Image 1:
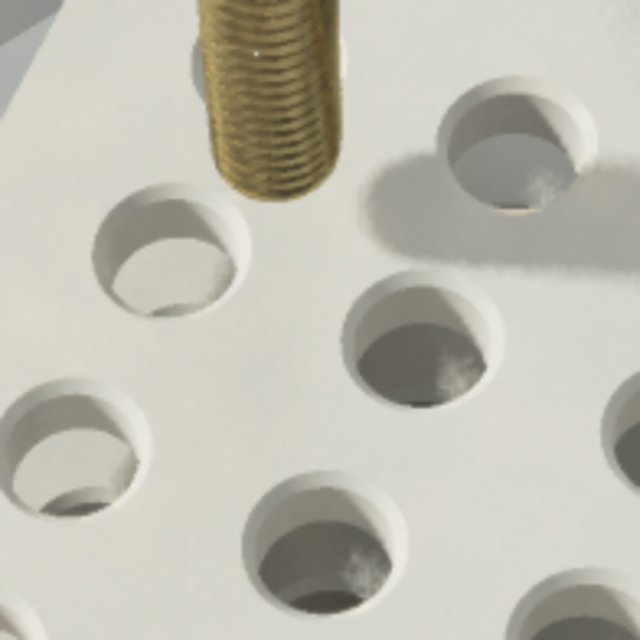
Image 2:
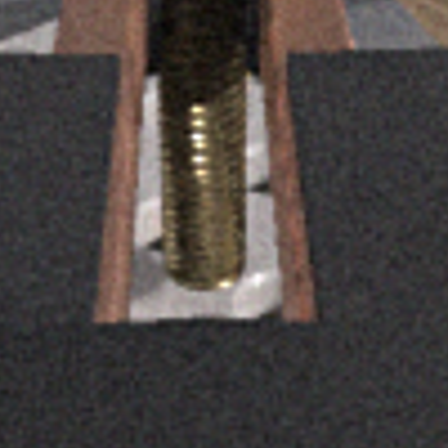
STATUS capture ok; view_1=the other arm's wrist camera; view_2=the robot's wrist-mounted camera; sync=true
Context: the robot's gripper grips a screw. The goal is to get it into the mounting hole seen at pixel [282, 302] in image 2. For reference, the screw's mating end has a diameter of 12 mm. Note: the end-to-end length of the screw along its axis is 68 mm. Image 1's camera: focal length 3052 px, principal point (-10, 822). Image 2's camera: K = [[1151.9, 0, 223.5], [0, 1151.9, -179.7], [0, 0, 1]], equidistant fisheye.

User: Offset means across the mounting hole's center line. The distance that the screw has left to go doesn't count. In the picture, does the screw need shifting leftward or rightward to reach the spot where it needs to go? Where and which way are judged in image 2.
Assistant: It needs shifting rightward.

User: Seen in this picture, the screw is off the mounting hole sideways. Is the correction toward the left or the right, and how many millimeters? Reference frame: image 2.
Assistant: Toward the right, 11 mm

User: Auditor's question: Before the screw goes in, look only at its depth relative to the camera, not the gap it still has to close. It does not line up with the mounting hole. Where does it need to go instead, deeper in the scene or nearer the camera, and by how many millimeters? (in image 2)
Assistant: Deeper in the scene, 1 mm

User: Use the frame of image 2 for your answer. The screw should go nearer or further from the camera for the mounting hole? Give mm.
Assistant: Further, 1 mm.
